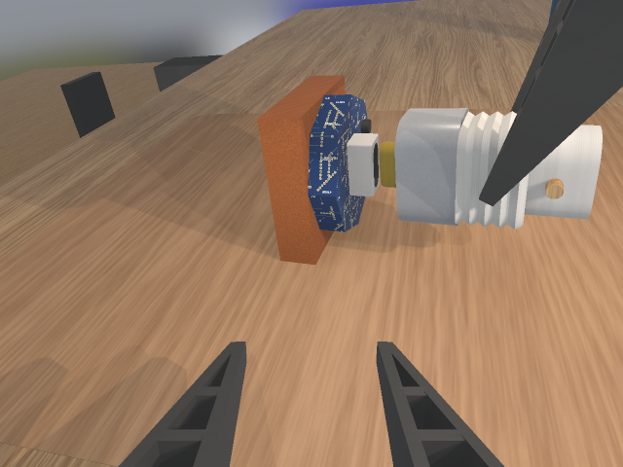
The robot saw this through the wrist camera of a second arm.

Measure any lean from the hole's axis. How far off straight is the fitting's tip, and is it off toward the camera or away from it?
5°, away from the camera
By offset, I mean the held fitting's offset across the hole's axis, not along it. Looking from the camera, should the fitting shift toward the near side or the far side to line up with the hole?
Far side
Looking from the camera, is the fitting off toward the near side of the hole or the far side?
Near side
